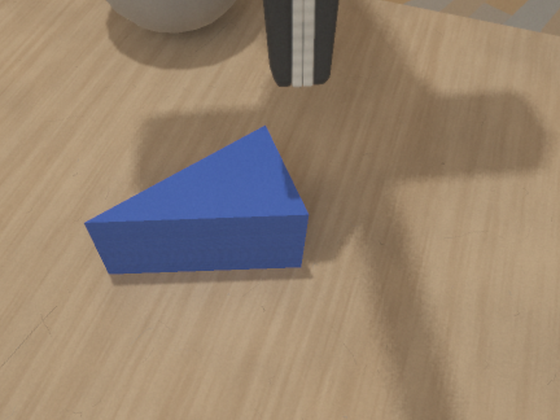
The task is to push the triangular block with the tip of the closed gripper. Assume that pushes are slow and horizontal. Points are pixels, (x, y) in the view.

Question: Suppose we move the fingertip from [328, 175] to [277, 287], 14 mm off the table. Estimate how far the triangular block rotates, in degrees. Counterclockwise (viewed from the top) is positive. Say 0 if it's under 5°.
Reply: -31

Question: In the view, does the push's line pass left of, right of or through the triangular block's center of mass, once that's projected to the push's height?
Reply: Right of it

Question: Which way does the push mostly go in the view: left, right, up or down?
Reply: down
